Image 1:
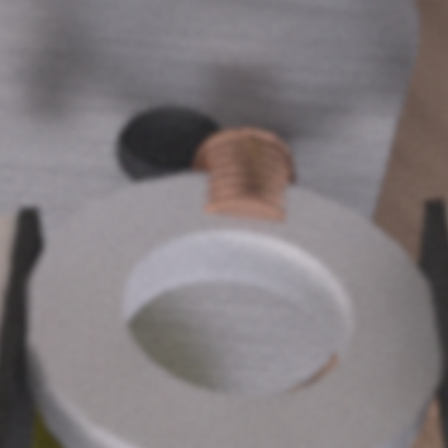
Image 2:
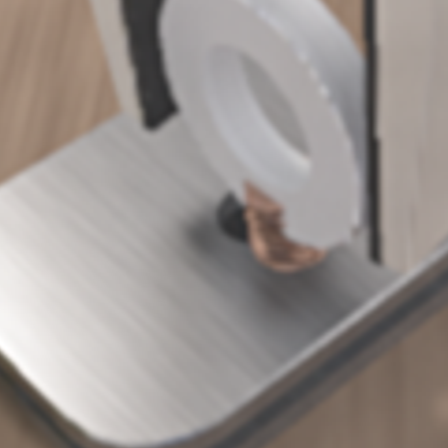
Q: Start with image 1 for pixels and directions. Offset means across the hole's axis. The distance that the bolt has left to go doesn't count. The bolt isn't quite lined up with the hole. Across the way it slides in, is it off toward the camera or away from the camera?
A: away

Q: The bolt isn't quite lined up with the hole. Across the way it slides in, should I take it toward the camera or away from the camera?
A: toward

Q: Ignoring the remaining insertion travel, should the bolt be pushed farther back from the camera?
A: No.

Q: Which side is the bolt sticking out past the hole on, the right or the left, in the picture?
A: right

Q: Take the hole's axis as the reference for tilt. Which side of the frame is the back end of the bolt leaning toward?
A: Left

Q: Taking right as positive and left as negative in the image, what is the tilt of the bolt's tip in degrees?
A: 3.4°
